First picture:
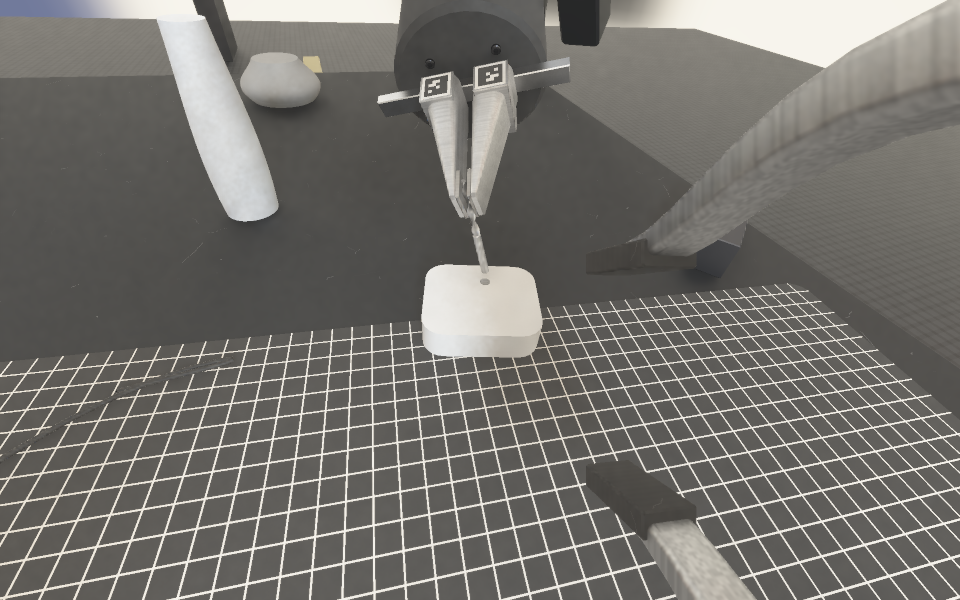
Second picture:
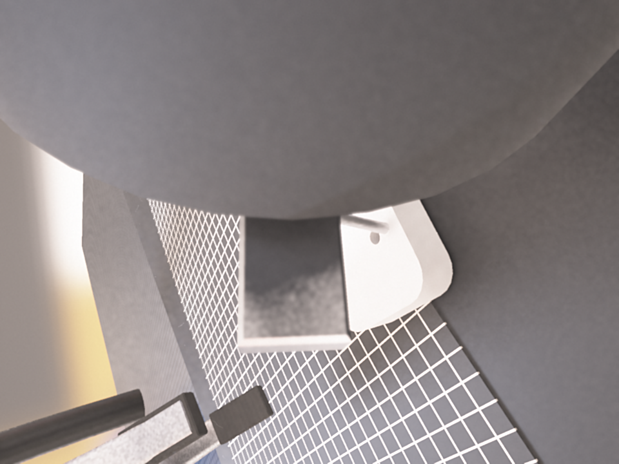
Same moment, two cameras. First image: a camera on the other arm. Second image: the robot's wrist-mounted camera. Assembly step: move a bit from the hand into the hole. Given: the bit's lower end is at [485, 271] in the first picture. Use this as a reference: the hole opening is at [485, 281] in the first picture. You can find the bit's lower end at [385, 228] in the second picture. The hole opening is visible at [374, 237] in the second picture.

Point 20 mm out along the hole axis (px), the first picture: [488, 251]

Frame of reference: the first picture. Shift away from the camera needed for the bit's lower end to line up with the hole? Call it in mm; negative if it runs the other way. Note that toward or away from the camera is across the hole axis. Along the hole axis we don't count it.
-7.3
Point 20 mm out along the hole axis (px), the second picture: [331, 243]

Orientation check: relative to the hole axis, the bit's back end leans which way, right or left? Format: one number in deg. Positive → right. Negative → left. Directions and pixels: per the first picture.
-16

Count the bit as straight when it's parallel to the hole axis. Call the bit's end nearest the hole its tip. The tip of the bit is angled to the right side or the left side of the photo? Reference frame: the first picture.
It is angled to the right side.
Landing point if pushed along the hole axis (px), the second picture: [387, 228]

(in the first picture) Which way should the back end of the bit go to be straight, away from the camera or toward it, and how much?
Toward the camera, 2 degrees.

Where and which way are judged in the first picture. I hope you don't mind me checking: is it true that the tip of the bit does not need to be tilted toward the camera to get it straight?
Yes
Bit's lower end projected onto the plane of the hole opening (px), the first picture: [485, 272]
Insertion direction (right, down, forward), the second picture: [0.81, -0.09, 0.58]
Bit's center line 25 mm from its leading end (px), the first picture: [475, 232]

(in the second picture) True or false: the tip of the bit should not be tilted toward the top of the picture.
False

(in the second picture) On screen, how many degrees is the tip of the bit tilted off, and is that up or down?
15°, down
